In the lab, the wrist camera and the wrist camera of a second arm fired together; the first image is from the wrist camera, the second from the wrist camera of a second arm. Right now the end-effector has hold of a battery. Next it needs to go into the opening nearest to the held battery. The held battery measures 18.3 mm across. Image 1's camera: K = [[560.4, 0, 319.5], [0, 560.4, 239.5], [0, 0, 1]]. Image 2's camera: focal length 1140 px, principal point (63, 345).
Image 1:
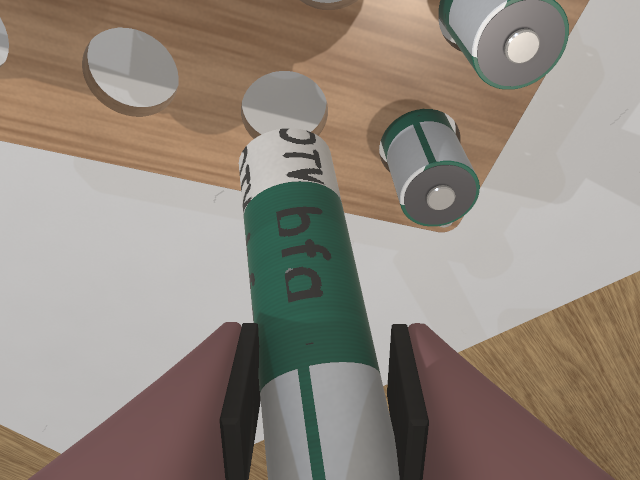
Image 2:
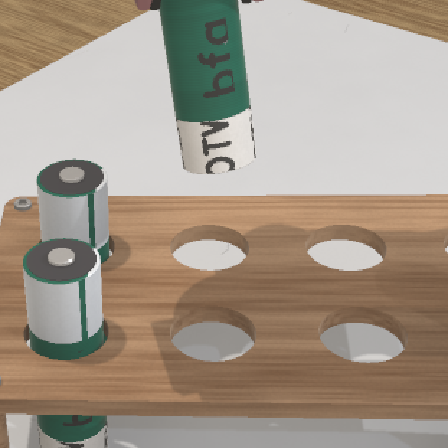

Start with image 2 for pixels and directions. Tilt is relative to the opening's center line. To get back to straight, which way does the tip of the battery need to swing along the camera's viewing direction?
Away from the camera

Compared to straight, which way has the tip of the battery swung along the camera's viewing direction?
Toward the camera

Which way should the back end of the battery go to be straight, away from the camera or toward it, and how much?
Toward the camera, 12 degrees.

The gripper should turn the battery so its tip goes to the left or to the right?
So the tip goes to the left.

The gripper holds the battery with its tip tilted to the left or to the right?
The tip is tilted to the right.

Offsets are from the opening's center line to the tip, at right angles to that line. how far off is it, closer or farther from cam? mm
closer, 3.7 mm

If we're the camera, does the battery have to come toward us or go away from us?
away from us

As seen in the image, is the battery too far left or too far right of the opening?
Too far right

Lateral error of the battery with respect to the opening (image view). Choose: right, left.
Right
